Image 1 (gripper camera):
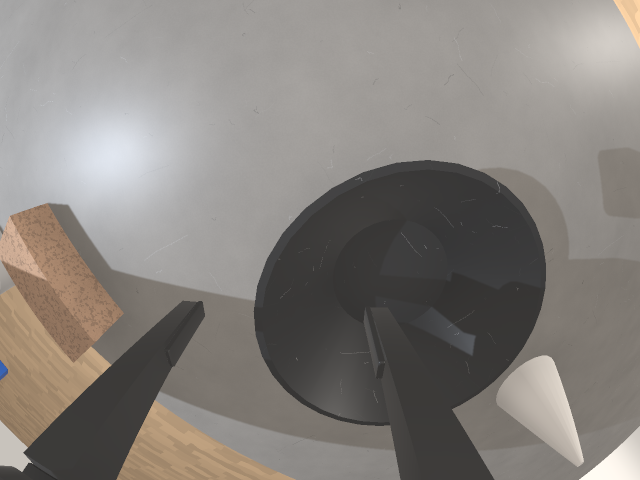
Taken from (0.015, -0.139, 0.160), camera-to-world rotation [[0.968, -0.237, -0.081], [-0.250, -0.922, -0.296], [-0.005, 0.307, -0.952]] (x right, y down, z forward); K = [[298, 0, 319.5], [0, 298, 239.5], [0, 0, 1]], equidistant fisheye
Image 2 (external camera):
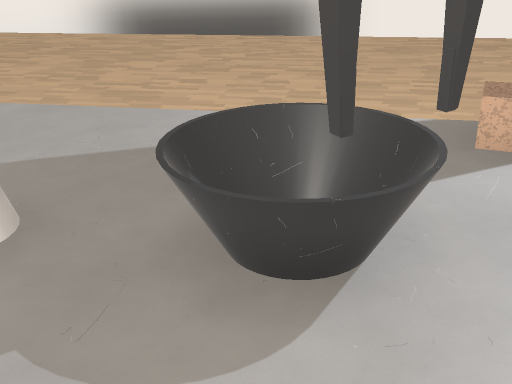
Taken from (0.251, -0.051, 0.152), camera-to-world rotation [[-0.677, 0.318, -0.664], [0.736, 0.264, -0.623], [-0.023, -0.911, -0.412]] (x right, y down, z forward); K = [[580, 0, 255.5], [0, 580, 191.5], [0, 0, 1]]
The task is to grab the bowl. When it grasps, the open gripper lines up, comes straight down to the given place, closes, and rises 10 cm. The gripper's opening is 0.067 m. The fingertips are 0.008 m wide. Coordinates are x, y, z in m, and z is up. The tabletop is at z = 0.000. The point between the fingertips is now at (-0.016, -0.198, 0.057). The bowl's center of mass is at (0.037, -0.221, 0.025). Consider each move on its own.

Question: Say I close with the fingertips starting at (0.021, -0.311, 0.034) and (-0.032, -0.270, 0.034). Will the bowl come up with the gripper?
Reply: No.

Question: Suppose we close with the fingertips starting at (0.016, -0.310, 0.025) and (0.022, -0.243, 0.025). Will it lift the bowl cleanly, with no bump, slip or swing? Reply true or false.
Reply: false
